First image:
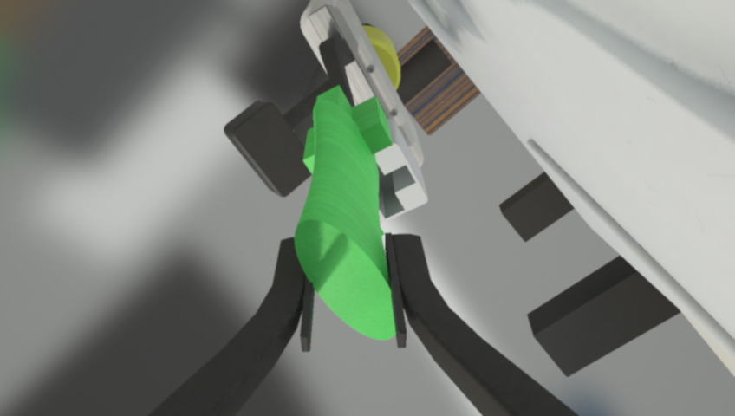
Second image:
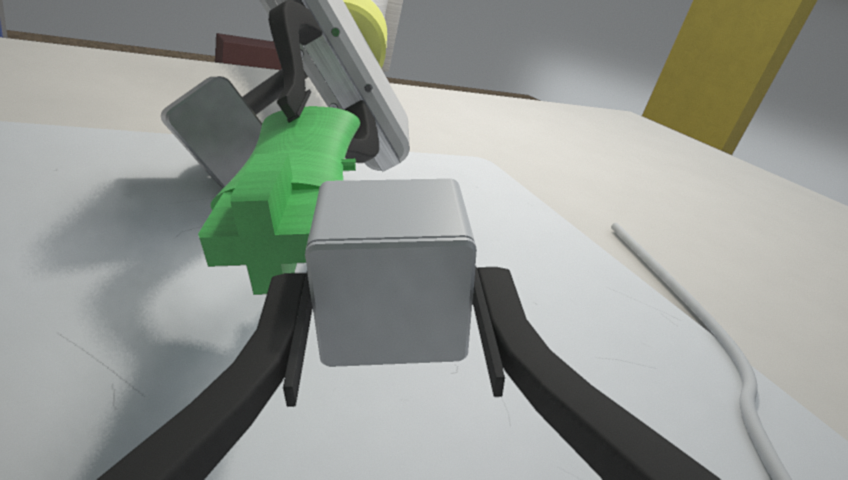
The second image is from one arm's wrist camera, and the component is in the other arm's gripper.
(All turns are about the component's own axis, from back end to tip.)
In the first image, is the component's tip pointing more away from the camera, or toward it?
Away

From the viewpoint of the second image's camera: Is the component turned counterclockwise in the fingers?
No

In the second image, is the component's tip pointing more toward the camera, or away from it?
Toward
